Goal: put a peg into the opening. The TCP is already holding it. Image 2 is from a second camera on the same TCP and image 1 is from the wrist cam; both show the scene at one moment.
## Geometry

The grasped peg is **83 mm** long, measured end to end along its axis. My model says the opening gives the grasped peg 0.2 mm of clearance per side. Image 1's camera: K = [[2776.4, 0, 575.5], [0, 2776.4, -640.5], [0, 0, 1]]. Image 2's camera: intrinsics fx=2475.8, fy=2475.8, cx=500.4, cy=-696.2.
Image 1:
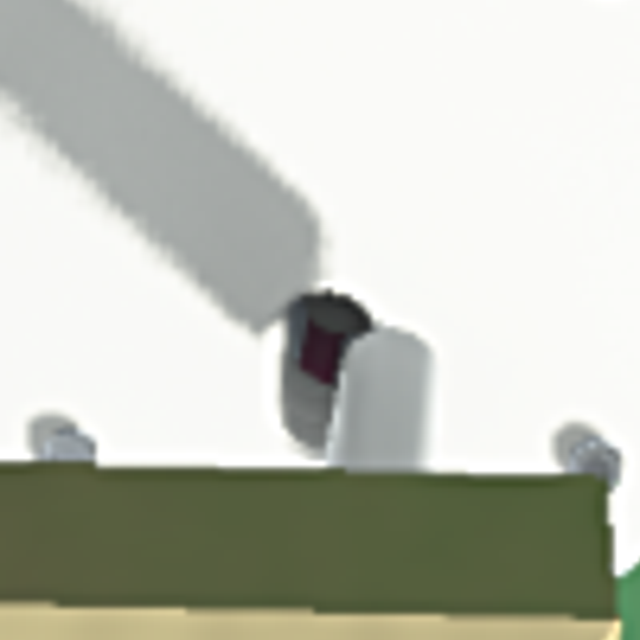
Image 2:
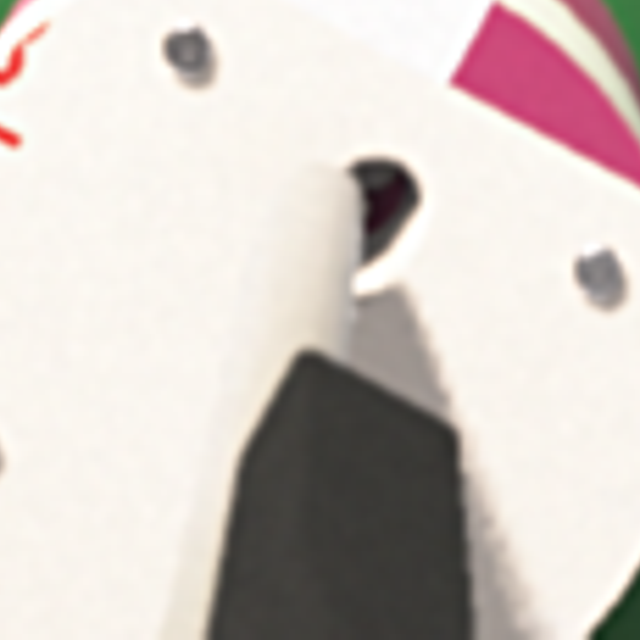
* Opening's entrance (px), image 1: [325, 372]
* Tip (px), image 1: [390, 406]
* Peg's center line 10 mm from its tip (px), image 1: [383, 459]
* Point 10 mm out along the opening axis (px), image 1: [315, 421]
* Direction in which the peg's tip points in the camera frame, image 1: [-0.02, 0.00, 1.00]
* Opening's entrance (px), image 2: [364, 229]
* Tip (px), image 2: [305, 229]
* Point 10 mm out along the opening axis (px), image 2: [360, 274]
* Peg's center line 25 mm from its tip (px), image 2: [284, 355]
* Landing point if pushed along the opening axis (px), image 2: [310, 200]
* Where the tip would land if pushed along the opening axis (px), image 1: [394, 373]
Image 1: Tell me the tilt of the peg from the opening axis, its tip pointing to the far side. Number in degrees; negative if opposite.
0
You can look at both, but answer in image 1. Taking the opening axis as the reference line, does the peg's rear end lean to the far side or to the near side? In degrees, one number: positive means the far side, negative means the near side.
0
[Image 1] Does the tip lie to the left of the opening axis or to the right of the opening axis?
Right
